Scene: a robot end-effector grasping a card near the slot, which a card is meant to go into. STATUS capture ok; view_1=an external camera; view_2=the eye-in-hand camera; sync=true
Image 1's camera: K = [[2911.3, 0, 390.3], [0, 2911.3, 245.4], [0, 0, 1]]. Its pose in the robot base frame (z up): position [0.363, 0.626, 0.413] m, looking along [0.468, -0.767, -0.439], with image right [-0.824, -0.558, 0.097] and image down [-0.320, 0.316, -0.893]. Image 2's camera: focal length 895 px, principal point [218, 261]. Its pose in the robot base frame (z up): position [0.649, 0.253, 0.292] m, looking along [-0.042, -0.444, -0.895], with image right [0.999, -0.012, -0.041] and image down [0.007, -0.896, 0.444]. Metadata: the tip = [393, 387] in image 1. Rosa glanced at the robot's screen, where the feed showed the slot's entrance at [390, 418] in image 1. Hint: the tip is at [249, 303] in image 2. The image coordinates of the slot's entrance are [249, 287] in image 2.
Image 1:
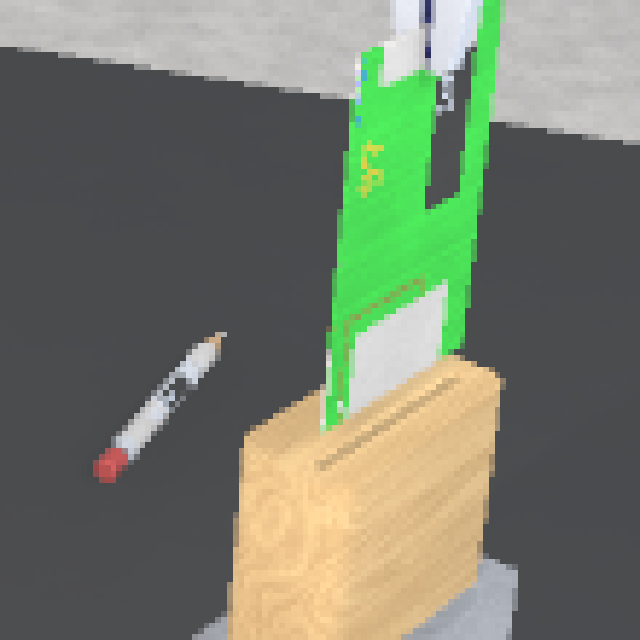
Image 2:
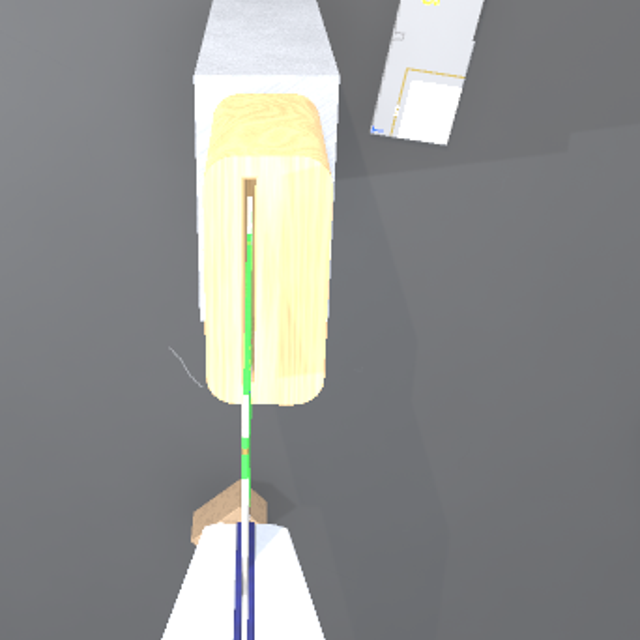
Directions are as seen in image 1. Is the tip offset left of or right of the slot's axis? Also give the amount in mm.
Left, 0.1 mm
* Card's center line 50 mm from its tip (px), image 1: [416, 179]
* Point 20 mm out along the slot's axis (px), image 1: [399, 337]
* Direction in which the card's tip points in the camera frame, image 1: [-0.10, 0.89, 0.44]
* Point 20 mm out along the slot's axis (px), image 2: [248, 330]
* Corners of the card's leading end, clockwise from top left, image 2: [248, 201], [252, 201], [251, 394], [247, 394]
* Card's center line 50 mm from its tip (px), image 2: [247, 435]
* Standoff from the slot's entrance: 7.6 mm
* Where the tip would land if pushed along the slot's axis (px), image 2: [250, 287]
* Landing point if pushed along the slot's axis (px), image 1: [390, 418]
